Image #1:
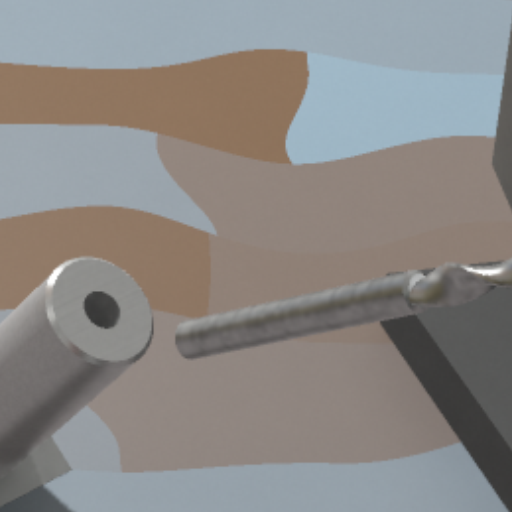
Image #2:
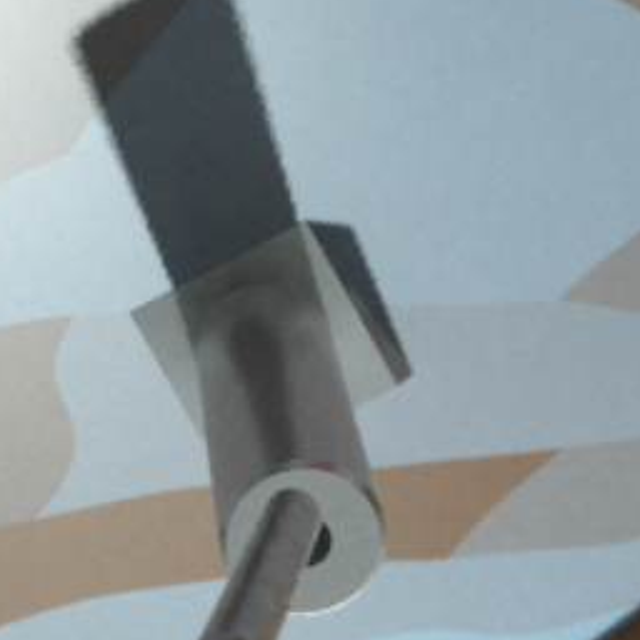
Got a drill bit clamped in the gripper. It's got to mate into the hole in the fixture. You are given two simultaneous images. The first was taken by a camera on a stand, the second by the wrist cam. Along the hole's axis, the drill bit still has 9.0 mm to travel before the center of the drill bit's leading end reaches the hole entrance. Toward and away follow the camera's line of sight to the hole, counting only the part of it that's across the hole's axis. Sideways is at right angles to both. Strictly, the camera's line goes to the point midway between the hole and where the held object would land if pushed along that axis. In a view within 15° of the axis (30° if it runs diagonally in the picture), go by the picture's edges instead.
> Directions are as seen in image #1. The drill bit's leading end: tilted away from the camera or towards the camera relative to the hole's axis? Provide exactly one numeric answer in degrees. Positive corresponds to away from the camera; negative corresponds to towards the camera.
0

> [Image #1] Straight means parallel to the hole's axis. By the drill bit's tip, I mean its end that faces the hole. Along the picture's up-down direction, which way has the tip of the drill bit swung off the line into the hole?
Upward

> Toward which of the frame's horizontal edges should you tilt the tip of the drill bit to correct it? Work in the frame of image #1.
Toward the bottom edge

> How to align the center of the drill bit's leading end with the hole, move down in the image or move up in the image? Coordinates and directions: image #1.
up
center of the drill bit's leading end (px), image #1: (186, 340)
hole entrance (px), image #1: (102, 309)
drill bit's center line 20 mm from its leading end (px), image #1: (382, 299)
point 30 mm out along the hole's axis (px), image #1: (299, 126)
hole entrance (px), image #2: (303, 541)
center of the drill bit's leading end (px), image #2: (293, 516)
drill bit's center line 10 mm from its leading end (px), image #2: (268, 573)
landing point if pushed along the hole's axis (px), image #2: (276, 432)
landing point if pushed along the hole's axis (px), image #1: (131, 388)

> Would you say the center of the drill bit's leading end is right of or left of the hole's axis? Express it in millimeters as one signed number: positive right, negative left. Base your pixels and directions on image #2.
-0.3
